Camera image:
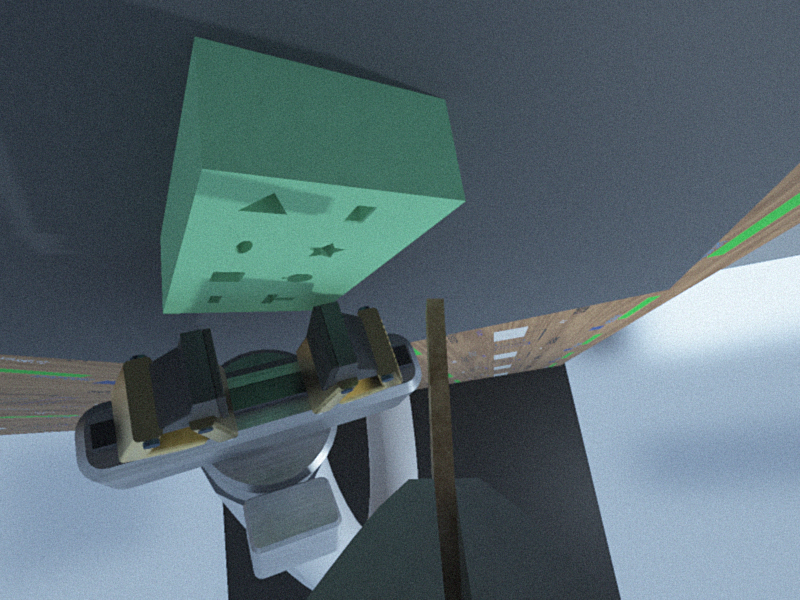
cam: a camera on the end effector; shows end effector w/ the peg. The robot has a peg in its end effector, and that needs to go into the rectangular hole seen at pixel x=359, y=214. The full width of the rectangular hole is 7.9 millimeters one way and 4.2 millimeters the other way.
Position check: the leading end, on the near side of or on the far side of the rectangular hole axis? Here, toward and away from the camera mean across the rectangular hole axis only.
Far side

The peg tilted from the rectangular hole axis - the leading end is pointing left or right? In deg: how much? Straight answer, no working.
Right, 7.2 deg

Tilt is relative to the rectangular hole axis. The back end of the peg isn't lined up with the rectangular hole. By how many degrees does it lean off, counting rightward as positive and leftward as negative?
-7.2°

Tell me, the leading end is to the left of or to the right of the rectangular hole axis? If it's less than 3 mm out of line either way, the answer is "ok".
Right

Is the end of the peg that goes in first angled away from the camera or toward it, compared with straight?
away

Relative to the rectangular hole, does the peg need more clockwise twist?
Yes.
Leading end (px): (434, 306)
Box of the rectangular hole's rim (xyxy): [344, 206, 375, 222]
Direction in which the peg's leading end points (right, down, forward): [-0.01, -0.88, 0.47]
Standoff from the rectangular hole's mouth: 21.5 mm
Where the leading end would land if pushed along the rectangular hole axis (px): (419, 221)
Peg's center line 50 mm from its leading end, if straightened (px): (475, 538)
